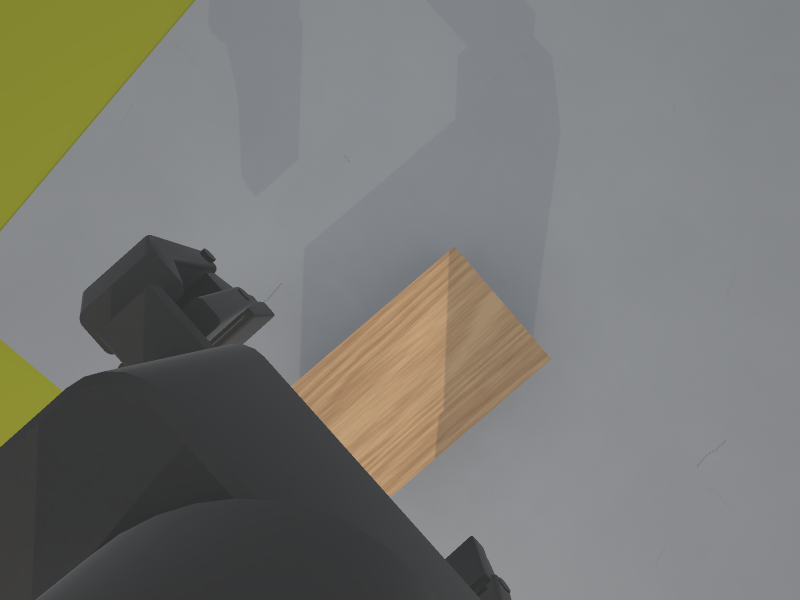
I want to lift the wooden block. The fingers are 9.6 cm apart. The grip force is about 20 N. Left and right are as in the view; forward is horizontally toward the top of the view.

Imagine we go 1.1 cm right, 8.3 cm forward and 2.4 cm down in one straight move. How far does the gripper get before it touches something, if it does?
About 4.0 cm
